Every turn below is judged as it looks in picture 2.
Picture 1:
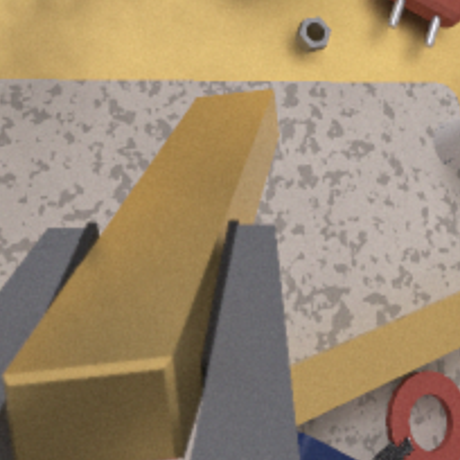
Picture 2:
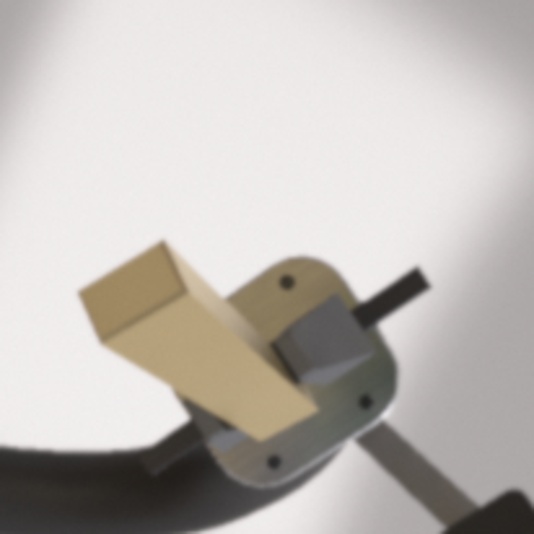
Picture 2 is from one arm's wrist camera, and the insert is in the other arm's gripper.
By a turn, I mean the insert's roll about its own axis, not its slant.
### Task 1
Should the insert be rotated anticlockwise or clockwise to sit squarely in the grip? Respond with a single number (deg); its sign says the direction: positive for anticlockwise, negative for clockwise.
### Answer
5
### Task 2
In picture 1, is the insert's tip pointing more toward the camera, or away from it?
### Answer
Away
